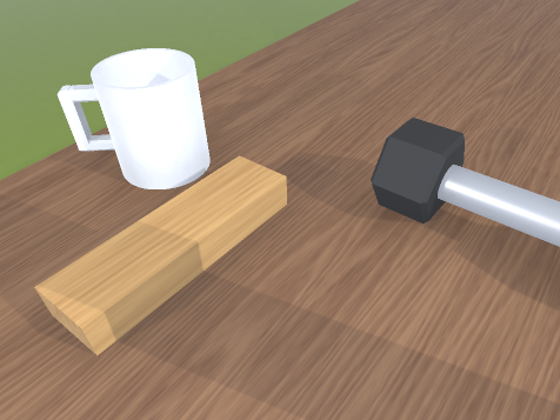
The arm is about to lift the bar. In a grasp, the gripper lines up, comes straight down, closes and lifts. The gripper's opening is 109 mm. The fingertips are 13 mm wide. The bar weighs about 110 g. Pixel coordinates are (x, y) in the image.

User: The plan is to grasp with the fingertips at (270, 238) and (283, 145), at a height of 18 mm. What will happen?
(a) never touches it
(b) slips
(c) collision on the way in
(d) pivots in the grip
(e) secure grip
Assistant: b
